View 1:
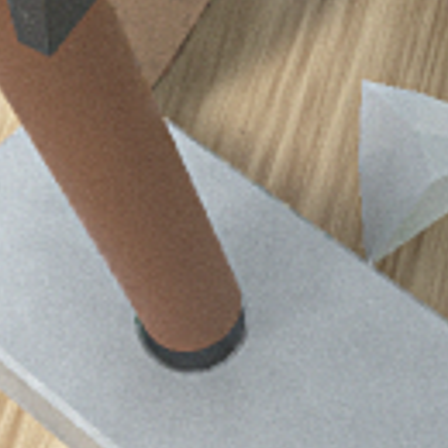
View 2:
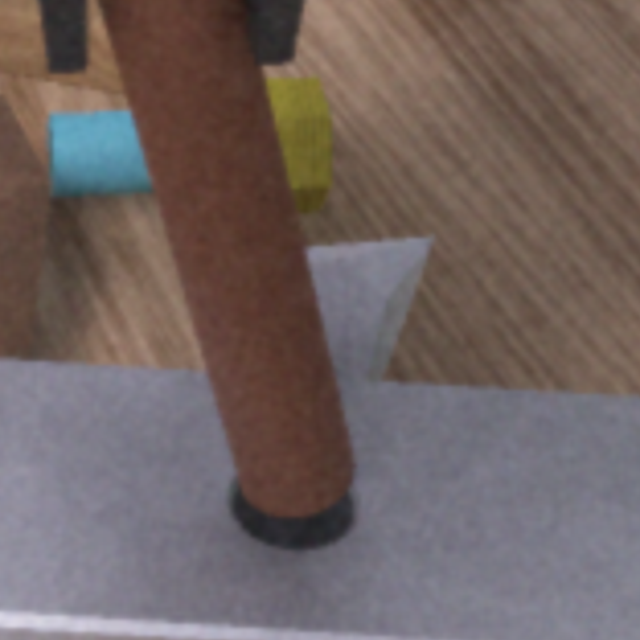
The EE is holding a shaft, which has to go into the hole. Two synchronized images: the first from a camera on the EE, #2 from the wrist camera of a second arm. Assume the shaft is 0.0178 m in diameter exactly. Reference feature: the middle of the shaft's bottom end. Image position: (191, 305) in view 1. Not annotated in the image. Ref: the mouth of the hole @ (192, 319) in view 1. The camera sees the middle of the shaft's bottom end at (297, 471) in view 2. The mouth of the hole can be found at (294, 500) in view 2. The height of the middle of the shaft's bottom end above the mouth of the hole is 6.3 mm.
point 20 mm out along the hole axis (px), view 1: (189, 273)
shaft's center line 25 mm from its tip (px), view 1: (151, 228)
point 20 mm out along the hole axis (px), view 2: (305, 406)
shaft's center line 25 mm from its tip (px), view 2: (267, 358)
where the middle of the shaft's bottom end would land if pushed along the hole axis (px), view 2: (294, 500)
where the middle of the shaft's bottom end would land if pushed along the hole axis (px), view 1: (192, 318)
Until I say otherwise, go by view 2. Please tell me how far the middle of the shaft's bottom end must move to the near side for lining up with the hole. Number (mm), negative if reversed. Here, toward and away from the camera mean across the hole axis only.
0.1
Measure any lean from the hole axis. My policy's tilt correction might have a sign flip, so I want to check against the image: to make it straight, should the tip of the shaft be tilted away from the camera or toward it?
The tip should be tilted toward the camera.
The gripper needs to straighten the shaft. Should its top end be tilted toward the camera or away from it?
away
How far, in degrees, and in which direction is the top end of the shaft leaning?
14° to the left
